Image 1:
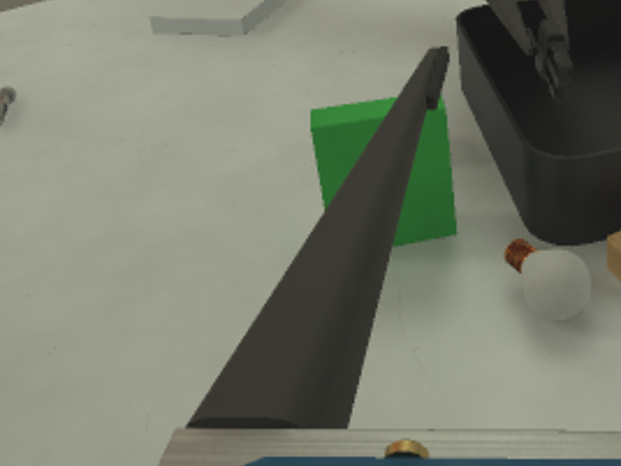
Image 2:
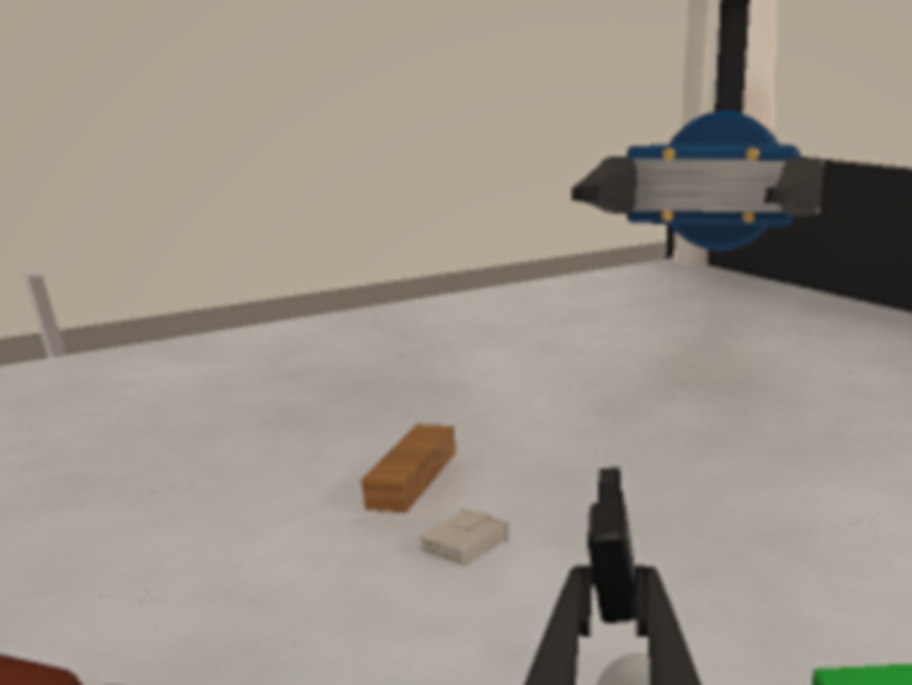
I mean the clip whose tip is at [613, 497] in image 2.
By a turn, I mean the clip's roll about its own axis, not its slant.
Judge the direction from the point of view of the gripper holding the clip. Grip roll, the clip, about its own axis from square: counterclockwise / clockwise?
counterclockwise

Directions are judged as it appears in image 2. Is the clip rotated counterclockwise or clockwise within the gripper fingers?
counterclockwise

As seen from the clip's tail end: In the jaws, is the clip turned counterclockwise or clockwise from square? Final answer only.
counterclockwise
